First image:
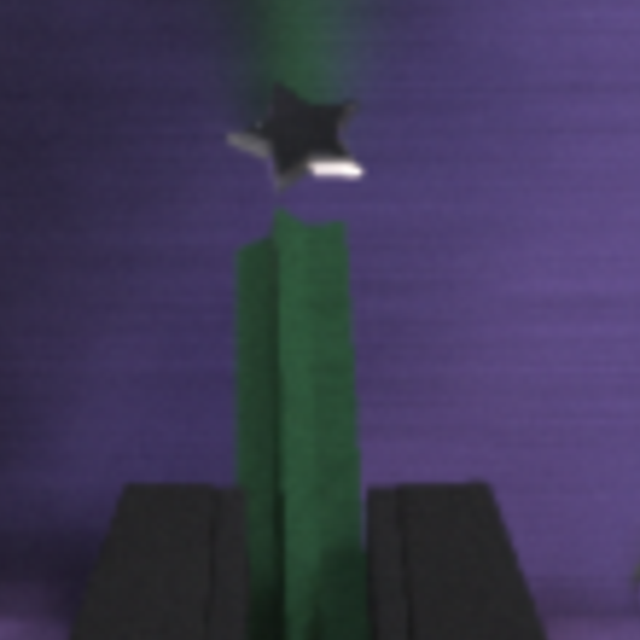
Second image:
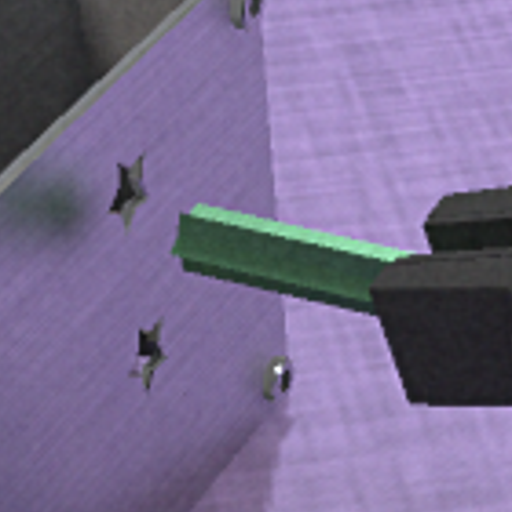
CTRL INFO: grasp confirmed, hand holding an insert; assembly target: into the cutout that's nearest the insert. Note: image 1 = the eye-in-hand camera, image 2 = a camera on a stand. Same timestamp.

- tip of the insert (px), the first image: (296, 249)
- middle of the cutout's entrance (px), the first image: (299, 138)
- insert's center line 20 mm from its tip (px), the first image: (302, 445)
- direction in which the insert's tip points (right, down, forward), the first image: [-0.02, -0.64, 0.77]
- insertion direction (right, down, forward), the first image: [0.00, -0.61, 0.79]
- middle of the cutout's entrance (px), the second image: (129, 192)
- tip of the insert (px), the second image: (185, 236)
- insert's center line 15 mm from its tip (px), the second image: (296, 261)
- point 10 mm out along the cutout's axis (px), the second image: (201, 207)
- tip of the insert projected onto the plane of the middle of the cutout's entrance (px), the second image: (132, 224)
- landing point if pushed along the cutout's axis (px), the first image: (296, 186)
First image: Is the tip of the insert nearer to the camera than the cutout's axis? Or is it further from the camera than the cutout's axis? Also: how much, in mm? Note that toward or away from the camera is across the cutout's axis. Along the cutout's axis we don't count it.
further, 4.5 mm
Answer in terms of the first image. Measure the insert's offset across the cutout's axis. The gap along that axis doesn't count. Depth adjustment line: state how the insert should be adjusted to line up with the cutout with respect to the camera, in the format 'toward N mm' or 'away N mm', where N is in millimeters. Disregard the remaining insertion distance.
toward 4.5 mm
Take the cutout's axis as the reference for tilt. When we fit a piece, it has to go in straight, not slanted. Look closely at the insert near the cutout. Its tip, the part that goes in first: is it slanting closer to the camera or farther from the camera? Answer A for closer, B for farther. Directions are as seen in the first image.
A
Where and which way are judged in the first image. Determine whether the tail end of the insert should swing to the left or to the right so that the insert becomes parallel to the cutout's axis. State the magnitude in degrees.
left, 1.2 deg
